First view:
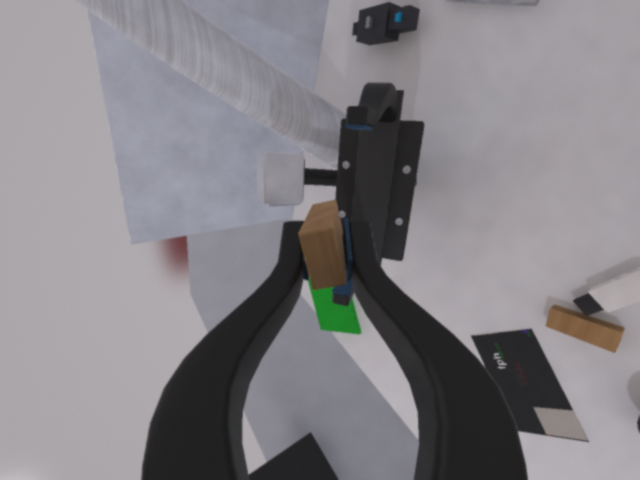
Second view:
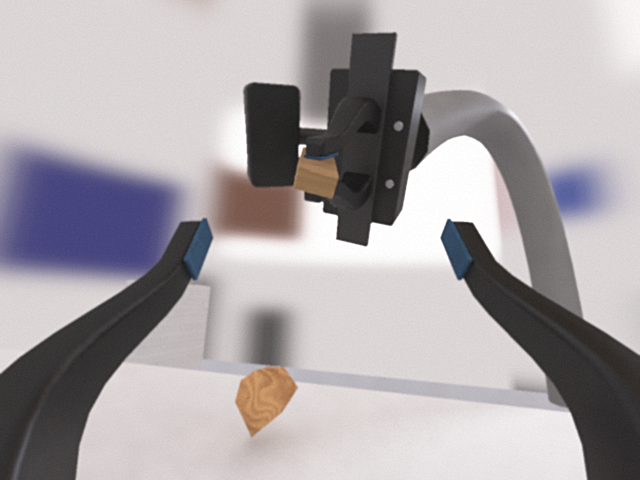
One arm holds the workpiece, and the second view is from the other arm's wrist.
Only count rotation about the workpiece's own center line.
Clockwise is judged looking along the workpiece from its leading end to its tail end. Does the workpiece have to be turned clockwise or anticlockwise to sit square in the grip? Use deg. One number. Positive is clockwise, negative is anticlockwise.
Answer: -13.0
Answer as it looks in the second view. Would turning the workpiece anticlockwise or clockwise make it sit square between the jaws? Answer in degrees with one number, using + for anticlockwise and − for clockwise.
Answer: 13.0
